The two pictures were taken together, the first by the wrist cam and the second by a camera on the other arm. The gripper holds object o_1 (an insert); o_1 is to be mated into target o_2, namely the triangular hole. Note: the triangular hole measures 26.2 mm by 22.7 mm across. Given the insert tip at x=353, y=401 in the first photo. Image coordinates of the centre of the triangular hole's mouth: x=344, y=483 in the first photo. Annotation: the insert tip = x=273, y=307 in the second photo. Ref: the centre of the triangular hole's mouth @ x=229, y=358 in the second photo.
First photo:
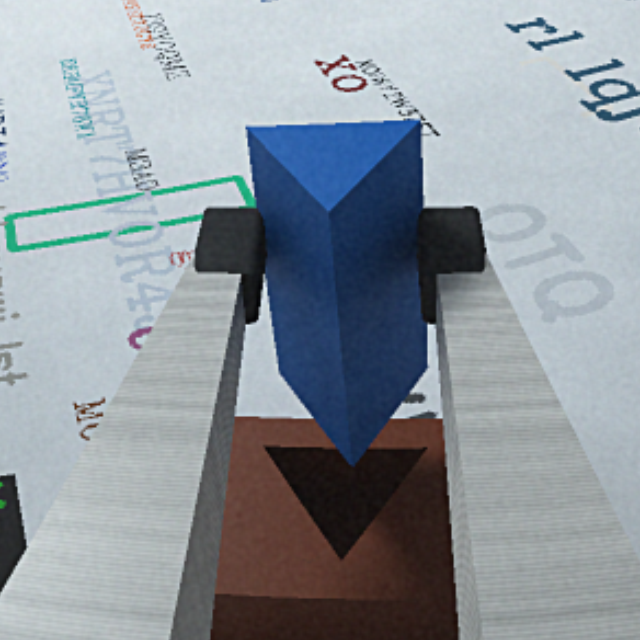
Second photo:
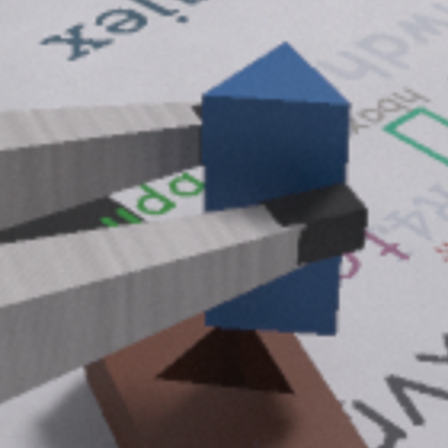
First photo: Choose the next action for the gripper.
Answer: Tilt the insert's top 3° to the right, pivoting on its bottom. Shift the insert 2 mm to the left and 8 mm nearer to the camera. Then push it straight in.
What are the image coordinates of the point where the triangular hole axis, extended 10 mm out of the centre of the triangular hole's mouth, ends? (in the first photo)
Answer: x=342, y=443
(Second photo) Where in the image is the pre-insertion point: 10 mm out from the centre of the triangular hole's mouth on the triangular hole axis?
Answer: x=231, y=317
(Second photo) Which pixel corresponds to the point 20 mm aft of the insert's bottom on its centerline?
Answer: x=276, y=216
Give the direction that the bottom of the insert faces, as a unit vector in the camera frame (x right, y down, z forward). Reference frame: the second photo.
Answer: [0.05, 0.76, 0.65]
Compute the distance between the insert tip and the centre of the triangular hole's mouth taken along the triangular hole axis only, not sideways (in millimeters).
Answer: 11
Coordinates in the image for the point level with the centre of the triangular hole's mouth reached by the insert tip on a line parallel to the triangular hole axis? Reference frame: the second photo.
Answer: x=271, y=353
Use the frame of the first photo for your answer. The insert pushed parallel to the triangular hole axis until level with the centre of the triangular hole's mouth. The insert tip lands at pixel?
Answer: x=354, y=447
